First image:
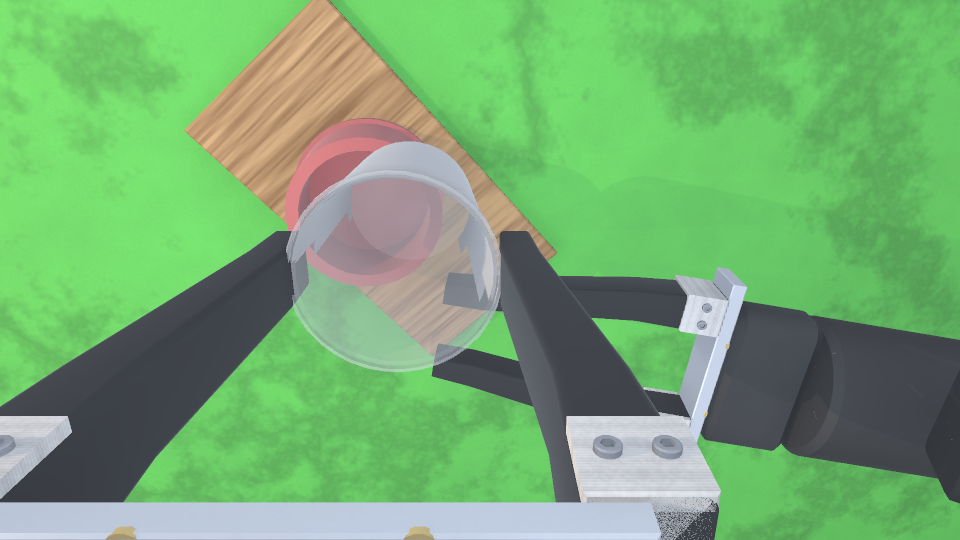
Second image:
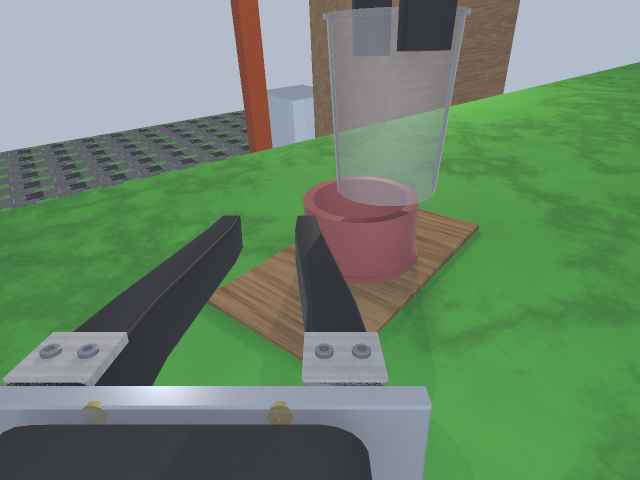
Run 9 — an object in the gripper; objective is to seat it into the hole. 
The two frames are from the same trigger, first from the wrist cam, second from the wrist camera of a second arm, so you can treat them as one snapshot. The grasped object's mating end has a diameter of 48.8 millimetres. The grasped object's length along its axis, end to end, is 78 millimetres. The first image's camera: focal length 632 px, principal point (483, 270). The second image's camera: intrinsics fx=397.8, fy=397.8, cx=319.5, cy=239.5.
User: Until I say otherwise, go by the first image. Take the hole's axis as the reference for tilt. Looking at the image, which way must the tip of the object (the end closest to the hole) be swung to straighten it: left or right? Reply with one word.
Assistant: left
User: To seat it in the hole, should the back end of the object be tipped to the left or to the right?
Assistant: right
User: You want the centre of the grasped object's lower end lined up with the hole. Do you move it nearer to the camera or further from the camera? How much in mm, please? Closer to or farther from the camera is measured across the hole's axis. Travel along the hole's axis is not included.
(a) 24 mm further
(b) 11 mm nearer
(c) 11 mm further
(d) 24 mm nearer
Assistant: c
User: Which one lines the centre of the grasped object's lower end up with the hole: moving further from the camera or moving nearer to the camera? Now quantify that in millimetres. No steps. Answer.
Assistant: further, 11 mm
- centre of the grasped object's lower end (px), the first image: (410, 203)
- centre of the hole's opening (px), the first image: (364, 215)
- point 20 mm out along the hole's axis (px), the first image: (361, 231)
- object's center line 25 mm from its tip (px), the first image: (406, 221)
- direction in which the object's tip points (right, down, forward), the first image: [-0.05, -0.36, 0.93]
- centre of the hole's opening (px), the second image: (360, 196)
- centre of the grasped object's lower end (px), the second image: (385, 188)
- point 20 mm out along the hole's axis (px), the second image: (360, 162)
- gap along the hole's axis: 12 mm
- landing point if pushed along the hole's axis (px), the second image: (384, 209)
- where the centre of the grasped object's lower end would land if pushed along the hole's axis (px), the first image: (410, 195)
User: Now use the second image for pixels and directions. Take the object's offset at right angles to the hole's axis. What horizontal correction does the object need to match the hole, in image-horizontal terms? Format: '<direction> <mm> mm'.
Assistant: left 13 mm
